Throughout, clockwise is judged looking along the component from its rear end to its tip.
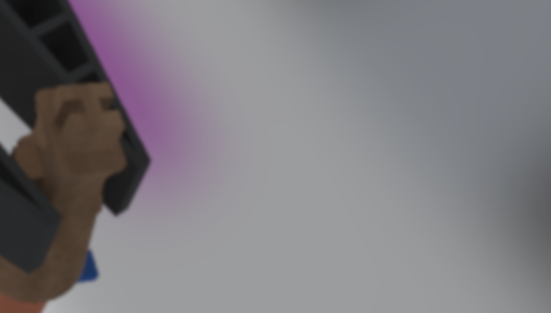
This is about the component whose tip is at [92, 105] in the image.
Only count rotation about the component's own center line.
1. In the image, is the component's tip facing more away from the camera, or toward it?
toward
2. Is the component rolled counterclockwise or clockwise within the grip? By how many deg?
counterclockwise, 25°
